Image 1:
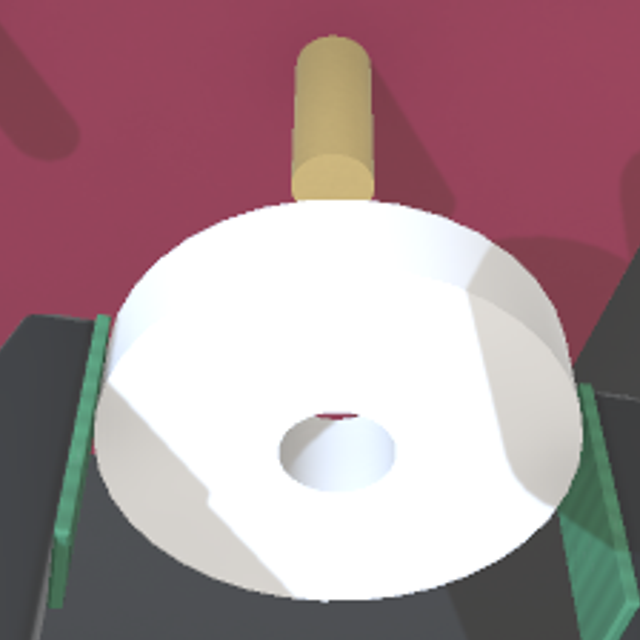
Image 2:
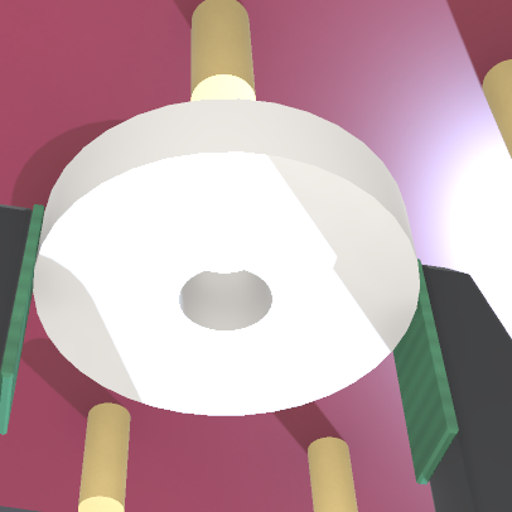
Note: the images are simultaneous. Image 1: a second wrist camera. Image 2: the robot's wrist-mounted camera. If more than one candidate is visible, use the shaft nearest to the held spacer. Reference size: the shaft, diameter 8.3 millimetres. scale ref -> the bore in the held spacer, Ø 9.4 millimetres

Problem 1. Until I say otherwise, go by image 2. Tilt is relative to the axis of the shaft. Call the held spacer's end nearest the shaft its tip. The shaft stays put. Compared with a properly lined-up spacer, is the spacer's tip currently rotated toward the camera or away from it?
The tip is rotated 3° toward the camera.
